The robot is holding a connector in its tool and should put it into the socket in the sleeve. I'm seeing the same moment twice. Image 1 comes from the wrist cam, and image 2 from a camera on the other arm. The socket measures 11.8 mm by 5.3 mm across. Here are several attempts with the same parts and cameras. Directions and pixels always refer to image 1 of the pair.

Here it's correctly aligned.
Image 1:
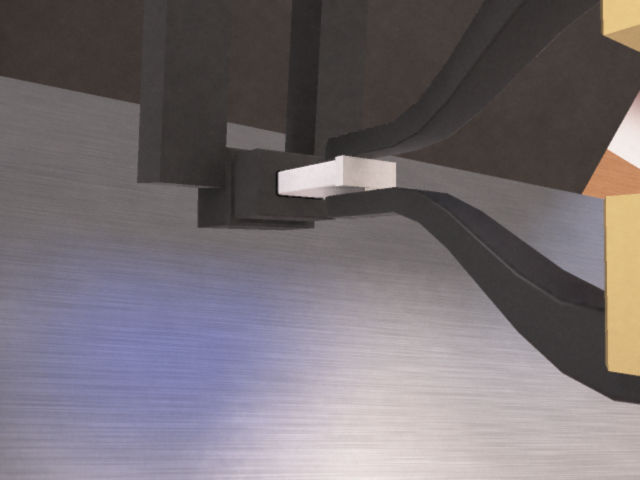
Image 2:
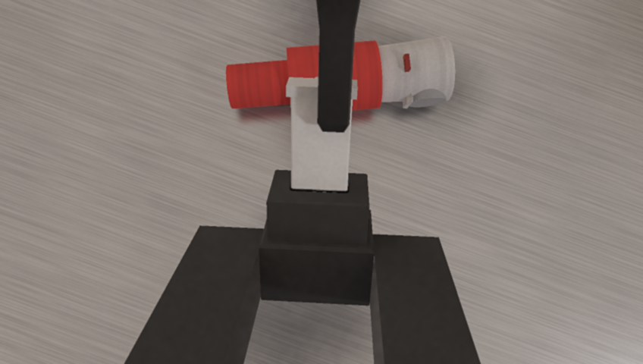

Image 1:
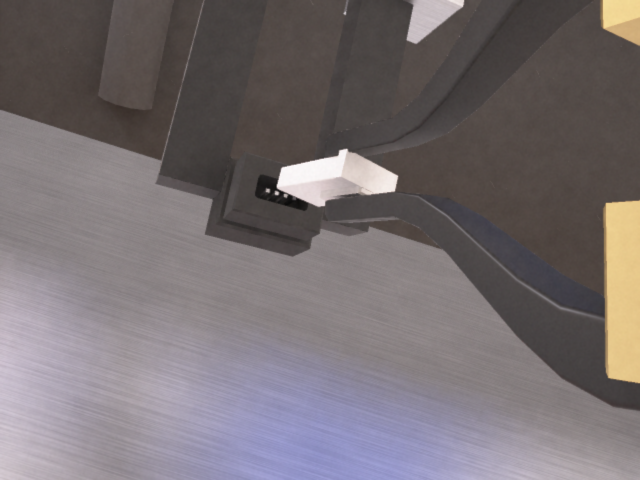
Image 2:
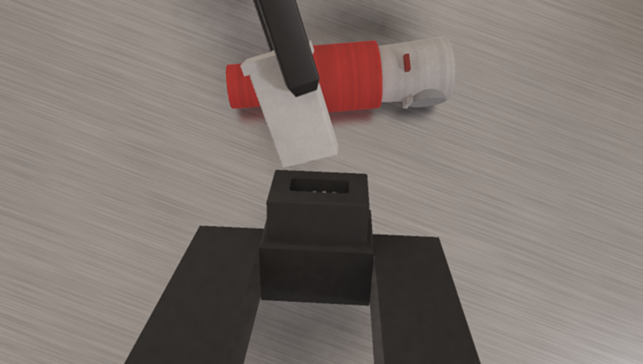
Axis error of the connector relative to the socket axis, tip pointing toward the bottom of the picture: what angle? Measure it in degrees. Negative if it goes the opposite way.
-7
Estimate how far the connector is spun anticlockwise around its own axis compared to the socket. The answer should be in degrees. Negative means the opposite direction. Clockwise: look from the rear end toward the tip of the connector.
-2
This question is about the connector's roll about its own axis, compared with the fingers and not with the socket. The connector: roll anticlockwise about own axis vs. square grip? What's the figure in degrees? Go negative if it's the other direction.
-17
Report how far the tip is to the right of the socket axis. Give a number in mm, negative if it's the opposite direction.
2
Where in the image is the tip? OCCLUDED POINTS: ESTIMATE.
[300, 187]

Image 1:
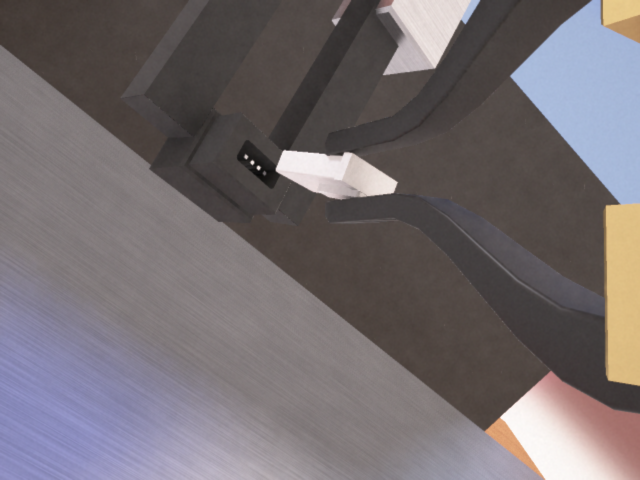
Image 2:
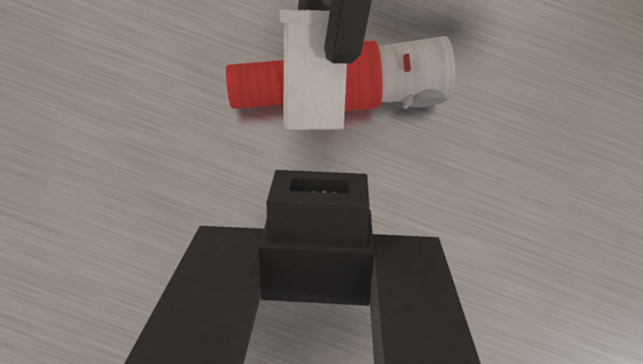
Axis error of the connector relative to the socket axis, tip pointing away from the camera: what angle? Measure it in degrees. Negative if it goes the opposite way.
5
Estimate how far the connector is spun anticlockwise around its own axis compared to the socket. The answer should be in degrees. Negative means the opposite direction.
12
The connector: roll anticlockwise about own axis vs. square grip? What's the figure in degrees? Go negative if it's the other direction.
-19
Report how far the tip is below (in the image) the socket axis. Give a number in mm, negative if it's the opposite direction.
2
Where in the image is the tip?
[298, 171]

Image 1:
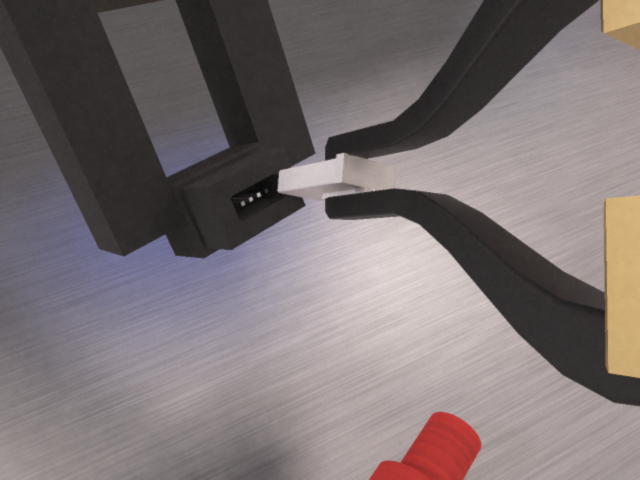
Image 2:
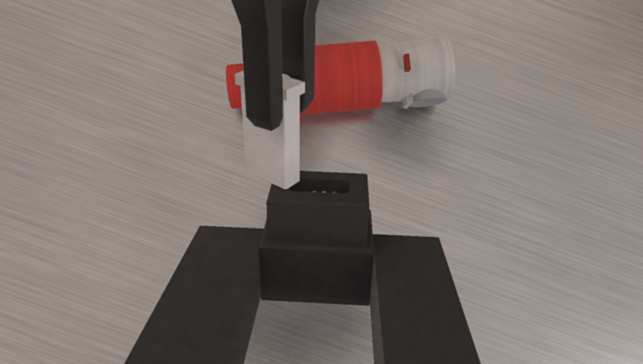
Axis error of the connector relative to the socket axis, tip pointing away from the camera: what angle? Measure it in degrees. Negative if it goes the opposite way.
1
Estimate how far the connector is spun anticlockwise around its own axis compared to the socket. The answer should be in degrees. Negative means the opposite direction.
-34
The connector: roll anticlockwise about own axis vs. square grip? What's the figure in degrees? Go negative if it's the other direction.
-6
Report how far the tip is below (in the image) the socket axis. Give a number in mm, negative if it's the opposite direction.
-2
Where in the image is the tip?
[300, 186]

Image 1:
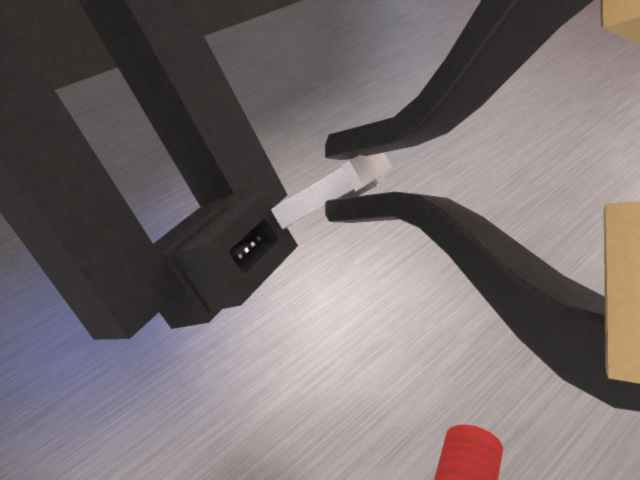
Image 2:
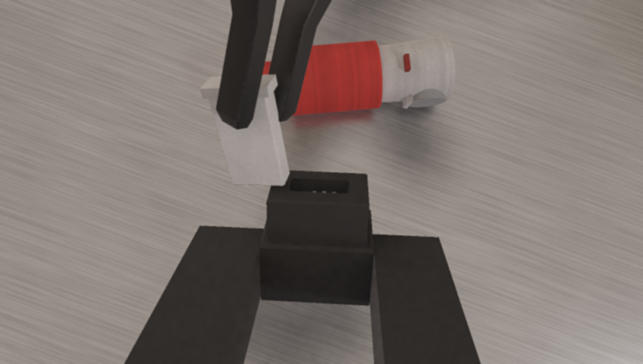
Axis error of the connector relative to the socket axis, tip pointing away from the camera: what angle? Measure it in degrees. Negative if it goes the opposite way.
-6
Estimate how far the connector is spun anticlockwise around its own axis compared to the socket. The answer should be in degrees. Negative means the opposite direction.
-10
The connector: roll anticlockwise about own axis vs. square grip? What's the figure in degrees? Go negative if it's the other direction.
24
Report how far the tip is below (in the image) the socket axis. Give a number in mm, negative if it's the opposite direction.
-4
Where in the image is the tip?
[290, 210]
